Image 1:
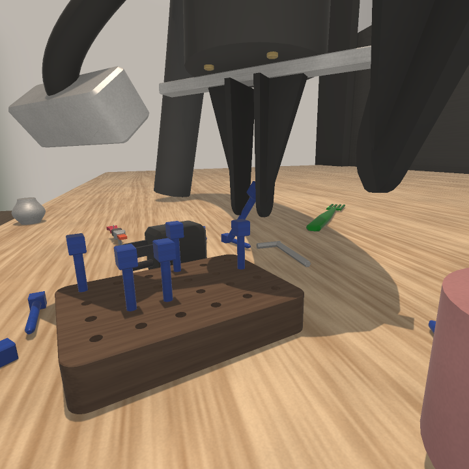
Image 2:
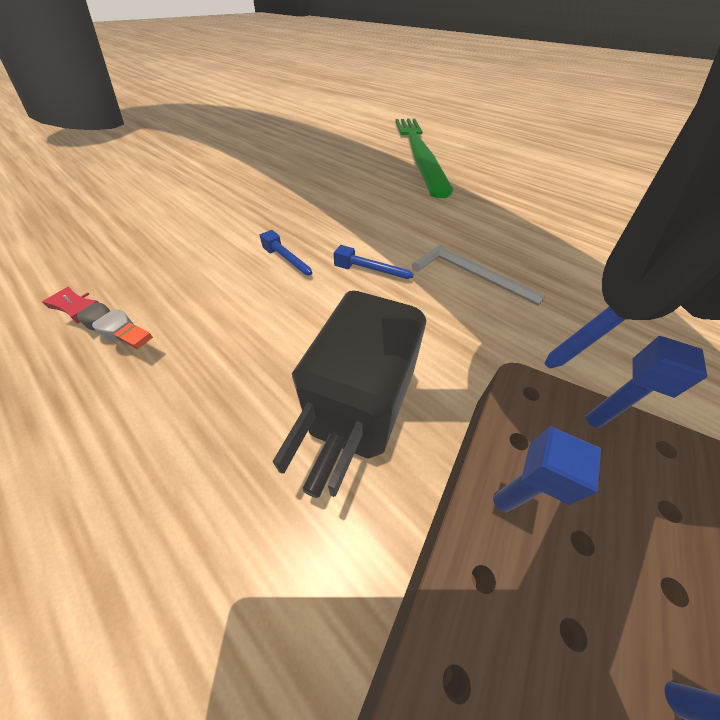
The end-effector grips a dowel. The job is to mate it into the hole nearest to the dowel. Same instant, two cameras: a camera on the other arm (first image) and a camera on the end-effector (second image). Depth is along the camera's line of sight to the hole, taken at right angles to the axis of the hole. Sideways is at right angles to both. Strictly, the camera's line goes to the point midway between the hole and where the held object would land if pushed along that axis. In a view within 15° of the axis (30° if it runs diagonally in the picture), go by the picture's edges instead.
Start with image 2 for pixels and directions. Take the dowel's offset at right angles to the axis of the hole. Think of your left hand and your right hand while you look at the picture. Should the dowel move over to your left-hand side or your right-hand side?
It should move over to the right-hand side.
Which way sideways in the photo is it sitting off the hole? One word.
left
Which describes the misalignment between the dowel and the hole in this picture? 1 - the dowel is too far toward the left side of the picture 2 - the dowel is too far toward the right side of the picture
1
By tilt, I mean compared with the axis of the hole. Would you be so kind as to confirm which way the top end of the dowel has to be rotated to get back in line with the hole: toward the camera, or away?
Toward
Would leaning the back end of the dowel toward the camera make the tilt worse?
No
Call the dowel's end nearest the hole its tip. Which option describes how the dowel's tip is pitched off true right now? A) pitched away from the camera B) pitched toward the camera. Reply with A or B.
B
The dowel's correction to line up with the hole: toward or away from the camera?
Toward
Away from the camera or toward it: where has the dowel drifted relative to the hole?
Away from it
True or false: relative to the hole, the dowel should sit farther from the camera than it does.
False
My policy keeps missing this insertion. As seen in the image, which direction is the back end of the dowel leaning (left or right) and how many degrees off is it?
Right, 12 degrees
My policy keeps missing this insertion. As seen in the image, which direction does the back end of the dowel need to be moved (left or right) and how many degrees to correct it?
Left, 12 degrees
